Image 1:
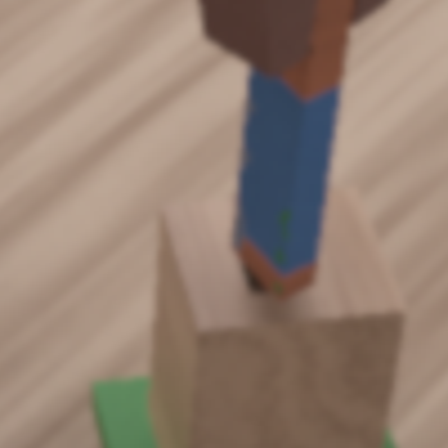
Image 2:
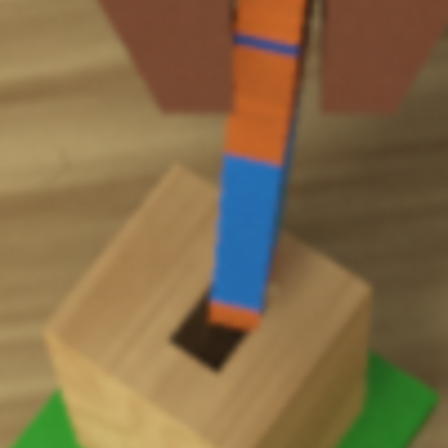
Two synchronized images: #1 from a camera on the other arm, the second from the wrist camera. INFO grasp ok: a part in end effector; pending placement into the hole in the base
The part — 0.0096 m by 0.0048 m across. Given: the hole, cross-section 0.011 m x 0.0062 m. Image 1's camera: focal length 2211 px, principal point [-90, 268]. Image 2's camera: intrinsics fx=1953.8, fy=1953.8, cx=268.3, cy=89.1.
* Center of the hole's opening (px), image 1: [265, 259]
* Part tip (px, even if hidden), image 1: [272, 269]
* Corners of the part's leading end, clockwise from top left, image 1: [237, 253], [263, 240], [307, 287], [280, 300]
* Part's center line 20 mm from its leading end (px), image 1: [286, 148]
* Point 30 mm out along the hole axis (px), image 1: [287, 53]
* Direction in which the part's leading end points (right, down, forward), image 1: [0.05, 0.66, 0.75]
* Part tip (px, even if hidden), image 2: [244, 285]
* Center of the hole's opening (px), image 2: [225, 314]
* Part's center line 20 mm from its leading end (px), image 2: [256, 184]
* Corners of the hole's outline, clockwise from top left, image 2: [232, 256], [282, 289], [217, 375], [166, 340]
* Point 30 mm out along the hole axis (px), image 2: [211, 180]
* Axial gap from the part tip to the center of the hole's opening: 1.3 mm
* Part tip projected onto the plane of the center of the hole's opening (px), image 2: [244, 290]
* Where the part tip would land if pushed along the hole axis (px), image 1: [271, 278]
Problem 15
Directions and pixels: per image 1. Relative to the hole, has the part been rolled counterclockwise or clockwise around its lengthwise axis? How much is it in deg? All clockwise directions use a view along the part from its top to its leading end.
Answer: 23° counterclockwise
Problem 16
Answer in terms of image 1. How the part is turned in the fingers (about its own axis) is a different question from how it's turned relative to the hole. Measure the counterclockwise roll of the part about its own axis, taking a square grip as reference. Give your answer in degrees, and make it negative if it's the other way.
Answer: -12
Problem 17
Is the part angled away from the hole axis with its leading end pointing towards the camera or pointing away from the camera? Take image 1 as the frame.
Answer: Away
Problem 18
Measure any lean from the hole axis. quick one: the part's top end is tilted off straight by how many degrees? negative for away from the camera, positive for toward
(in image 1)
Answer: +6°
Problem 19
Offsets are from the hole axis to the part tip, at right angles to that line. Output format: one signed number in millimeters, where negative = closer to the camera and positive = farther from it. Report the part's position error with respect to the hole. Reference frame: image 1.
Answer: -3.1
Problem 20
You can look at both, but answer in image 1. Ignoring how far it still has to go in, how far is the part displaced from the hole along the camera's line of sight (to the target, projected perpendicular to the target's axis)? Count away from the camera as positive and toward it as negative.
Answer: -3.1 mm
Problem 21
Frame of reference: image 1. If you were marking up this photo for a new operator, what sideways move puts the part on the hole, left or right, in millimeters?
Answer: Left, 0.9 mm
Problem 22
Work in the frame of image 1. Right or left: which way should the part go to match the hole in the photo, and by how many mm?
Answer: Left, 0.9 mm
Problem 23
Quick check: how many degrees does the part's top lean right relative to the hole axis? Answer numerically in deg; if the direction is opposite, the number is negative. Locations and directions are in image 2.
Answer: 5
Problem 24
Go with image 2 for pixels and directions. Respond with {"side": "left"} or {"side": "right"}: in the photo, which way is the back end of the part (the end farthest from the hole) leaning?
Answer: {"side": "right"}
